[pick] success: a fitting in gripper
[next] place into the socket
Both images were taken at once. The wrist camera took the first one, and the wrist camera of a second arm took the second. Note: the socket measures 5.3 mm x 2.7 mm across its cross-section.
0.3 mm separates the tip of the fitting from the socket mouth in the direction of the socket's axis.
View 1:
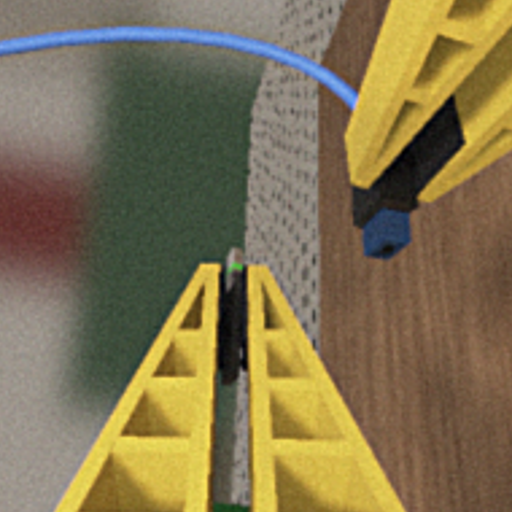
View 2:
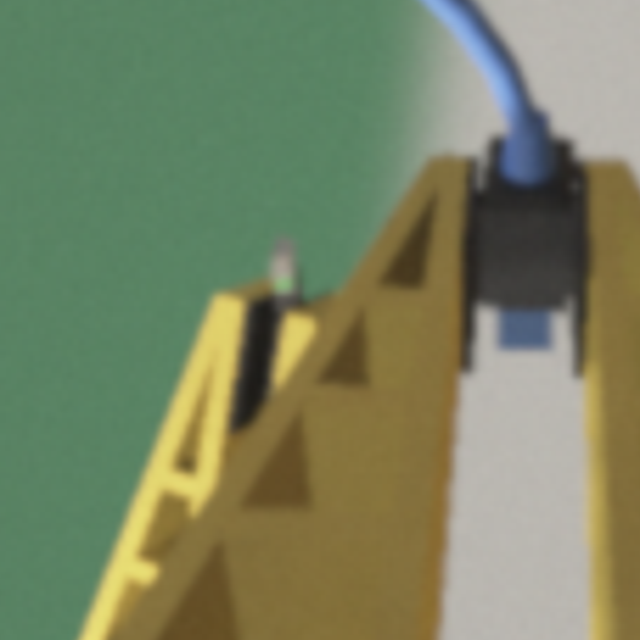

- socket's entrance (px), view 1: (387, 250)
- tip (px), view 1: (235, 252)
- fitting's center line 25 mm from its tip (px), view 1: (230, 358)
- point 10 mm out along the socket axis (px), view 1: (389, 293)
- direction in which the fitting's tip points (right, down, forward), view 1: [0.05, -0.92, 0.39]
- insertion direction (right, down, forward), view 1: [0.04, -0.93, 0.35]
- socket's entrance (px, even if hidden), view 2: (525, 324)
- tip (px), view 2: (282, 247)
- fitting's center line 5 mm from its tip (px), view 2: (286, 276)
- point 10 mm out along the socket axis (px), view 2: (524, 380)
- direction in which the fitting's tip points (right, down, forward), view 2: [0.03, -0.74, -0.68]
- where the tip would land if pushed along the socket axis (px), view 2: (282, 245)
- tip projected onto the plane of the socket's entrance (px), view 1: (235, 251)

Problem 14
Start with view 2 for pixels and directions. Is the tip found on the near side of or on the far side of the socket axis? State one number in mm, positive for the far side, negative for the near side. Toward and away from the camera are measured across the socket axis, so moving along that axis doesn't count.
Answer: 16.7

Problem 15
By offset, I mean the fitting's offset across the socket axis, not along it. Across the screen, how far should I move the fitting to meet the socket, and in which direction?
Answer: 28.1 mm to the right

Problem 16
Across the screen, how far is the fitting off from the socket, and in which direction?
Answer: 28.1 mm to the left

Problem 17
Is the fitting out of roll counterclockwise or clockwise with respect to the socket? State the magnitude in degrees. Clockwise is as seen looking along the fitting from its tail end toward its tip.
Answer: Unclear from this view: probably between 9.0° clockwise and 29.0° counterclockwise. A closer look or another angle would help.

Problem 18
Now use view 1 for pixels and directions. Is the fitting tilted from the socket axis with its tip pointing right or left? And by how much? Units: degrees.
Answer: right, 0.4°
